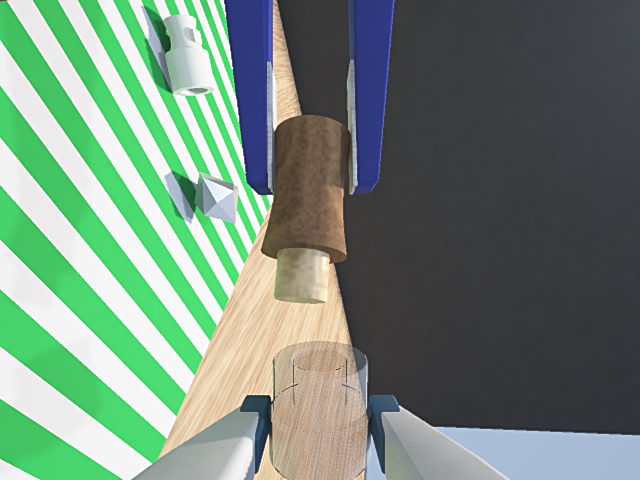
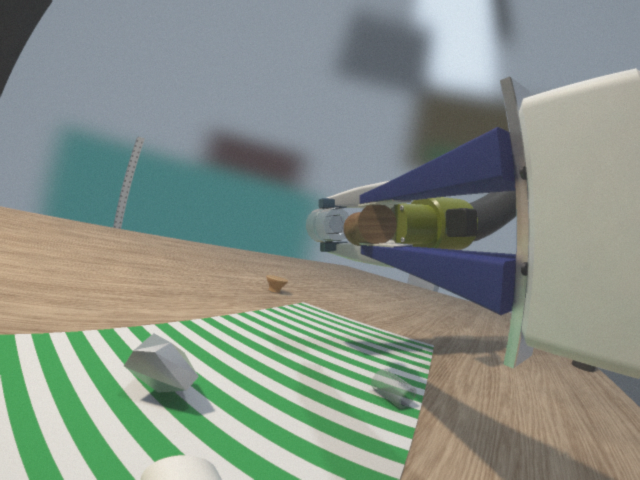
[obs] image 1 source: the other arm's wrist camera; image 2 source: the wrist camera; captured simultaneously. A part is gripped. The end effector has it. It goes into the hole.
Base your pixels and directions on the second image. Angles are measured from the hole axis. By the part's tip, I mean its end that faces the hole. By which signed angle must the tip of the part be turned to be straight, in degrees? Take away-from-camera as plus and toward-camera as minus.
-22°
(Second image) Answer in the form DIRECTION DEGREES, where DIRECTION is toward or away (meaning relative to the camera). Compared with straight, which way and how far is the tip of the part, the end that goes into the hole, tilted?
away 22
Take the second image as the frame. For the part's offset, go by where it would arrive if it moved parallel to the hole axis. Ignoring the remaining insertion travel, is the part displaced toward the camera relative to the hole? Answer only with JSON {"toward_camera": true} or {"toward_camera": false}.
{"toward_camera": false}
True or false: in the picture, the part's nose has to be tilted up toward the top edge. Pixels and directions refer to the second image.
True
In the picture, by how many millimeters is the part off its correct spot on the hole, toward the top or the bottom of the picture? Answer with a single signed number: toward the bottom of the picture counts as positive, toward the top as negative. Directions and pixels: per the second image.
+6.3 mm
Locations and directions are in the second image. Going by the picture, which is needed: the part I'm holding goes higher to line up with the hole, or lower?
higher
